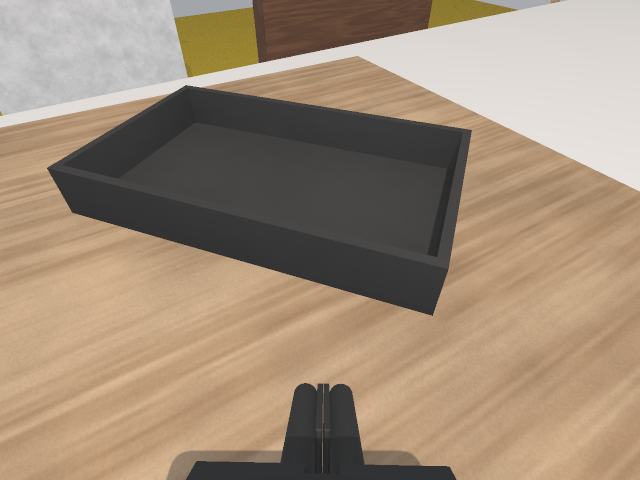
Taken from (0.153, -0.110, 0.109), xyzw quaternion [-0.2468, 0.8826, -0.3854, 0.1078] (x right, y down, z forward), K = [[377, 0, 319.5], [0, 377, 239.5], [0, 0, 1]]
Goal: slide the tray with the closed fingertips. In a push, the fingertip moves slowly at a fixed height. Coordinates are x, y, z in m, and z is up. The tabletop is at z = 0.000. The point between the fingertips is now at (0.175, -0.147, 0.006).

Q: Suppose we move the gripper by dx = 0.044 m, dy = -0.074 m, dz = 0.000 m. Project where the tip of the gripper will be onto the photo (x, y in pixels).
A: (322, 210)

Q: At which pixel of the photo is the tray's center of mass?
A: (277, 179)

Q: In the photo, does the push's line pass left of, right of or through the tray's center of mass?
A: Right of it

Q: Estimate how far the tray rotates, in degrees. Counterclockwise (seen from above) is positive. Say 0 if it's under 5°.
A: 16
